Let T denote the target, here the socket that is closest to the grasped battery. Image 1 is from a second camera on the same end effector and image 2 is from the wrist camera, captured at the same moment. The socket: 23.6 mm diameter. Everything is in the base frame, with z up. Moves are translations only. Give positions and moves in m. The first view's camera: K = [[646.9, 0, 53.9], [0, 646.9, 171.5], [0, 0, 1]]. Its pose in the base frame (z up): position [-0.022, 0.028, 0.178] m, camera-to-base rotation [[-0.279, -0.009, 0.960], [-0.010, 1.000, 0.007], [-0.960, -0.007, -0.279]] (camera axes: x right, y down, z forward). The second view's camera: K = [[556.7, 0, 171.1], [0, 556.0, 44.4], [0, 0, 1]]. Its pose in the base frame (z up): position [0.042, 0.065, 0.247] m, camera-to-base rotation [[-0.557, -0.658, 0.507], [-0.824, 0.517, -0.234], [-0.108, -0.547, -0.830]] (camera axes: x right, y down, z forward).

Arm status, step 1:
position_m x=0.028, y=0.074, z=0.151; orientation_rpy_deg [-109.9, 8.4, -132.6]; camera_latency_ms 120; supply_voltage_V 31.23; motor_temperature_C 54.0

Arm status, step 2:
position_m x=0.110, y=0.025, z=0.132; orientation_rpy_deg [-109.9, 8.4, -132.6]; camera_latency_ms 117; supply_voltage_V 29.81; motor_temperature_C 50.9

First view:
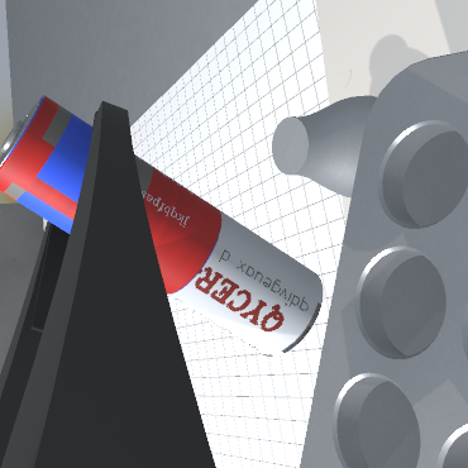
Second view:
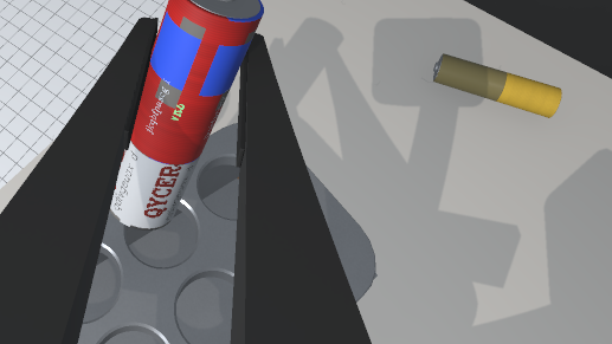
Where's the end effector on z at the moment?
0.132
